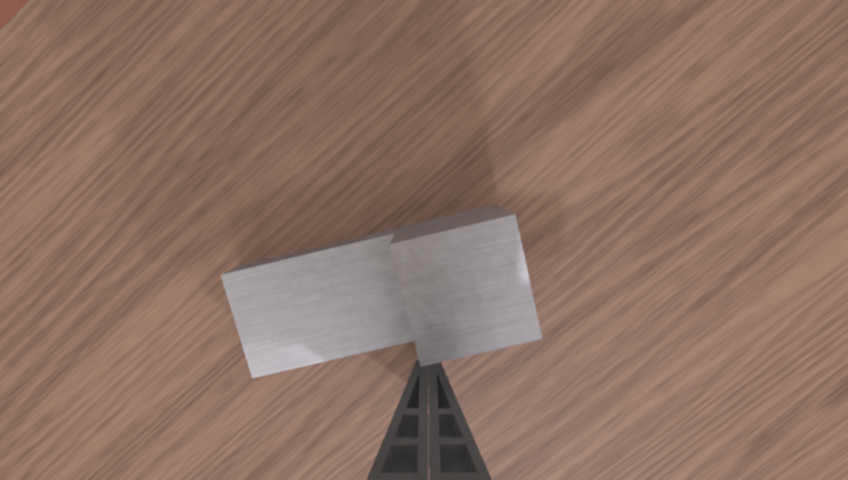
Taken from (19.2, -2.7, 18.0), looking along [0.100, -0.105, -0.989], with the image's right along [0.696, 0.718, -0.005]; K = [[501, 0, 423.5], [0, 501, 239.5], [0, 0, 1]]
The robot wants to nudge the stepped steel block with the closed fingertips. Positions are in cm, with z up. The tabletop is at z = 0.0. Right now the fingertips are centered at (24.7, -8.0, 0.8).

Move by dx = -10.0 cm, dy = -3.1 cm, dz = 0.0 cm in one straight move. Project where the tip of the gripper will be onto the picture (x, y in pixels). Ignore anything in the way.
(166, 243)

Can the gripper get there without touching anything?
No.

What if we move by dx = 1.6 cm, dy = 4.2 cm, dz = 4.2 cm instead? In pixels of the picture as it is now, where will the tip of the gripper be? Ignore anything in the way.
(581, 385)
